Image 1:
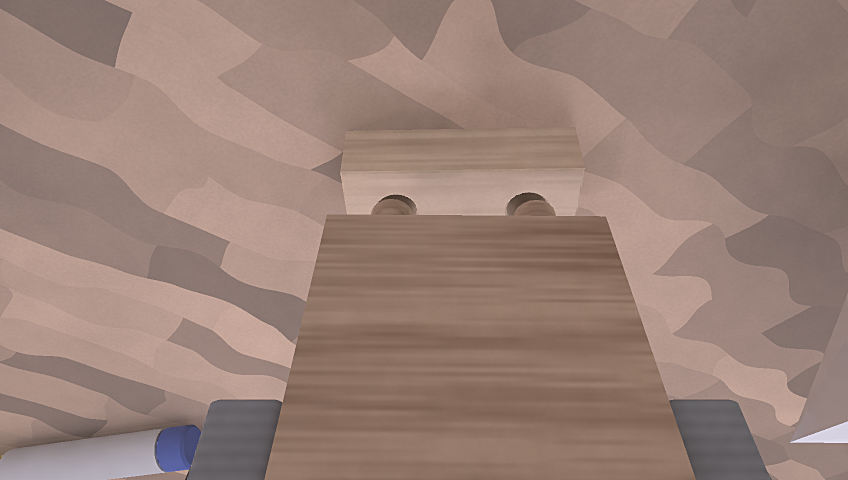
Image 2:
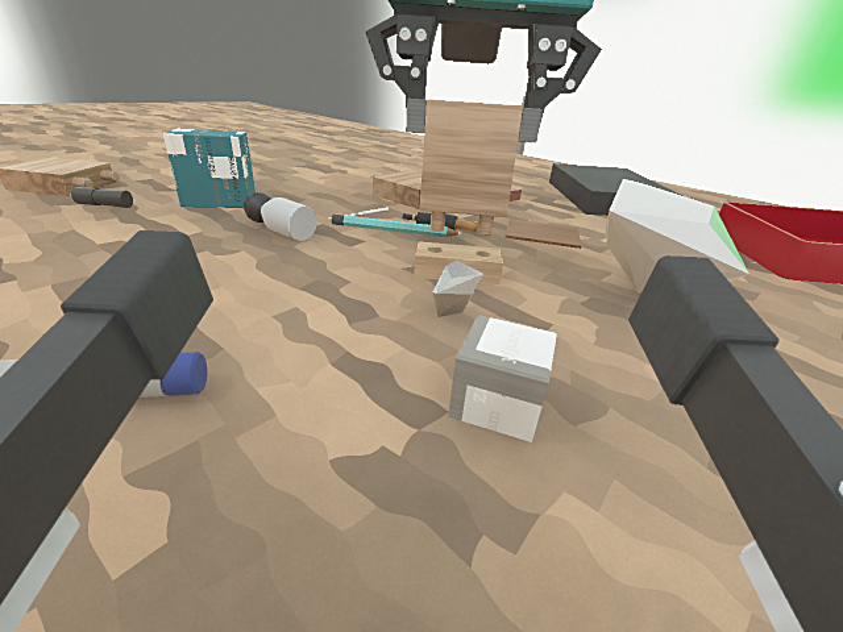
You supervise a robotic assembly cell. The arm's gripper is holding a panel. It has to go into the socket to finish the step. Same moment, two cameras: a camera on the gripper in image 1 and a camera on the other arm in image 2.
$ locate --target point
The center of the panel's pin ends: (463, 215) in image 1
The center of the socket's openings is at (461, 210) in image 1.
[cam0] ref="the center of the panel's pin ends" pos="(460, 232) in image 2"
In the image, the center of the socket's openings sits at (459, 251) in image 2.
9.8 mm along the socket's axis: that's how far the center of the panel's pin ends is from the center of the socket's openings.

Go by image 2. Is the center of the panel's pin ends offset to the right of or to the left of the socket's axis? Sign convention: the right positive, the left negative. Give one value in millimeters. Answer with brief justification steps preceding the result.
Tip at (460, 232), socket at (459, 251)
Gap along the axis ≈ 9.8 mm
Pushed straight in, it lands at (458, 246)
Its miss has a component of 0.7 px to the left
Scale that way ≈ 1.59 px/mm
Offset = 0.7 / 1.59 = 0.4 mm
Final answer: -0.4
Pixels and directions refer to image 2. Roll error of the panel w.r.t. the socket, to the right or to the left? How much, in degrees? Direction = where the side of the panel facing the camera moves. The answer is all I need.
Left, 1°
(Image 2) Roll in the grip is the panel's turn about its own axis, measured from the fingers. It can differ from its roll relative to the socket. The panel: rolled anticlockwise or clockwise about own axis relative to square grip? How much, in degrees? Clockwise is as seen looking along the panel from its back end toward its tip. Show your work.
Across its tip, its midline runs from (430, 229) to (491, 234)
Square in the fingers, that would run from (430, 229) to (491, 234)
So it's rolled about 0°
Final answer: 0°
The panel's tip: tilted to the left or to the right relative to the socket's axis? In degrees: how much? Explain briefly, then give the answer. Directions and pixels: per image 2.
Tip at (460, 232)
50 mm back along its center line: (469, 145)
If it were straight, that would be at (470, 147)
The difference has a component of 0.9 px to the left
At about 1.75 px/mm, that's 0.9 / 1.75 = 0.5 mm
Its back end leans asin(0.5 / 50) = 1° that way, so its tip points to the right
Final answer: Right, 1°
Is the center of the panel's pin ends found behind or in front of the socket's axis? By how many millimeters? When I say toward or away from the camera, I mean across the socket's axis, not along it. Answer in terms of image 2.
Behind, 7.6 mm
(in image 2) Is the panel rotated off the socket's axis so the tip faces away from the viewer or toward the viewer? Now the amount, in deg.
Toward, 9°
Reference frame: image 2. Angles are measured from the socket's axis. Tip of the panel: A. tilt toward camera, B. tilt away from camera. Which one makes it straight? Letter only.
B
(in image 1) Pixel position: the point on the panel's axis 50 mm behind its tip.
(471, 405)
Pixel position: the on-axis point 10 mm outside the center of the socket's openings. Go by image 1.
(462, 241)
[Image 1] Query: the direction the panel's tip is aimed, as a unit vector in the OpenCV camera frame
[0.01, -0.60, 0.80]
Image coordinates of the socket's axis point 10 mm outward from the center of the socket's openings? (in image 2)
(460, 236)
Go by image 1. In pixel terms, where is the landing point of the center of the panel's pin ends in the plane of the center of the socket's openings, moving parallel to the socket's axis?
(461, 184)
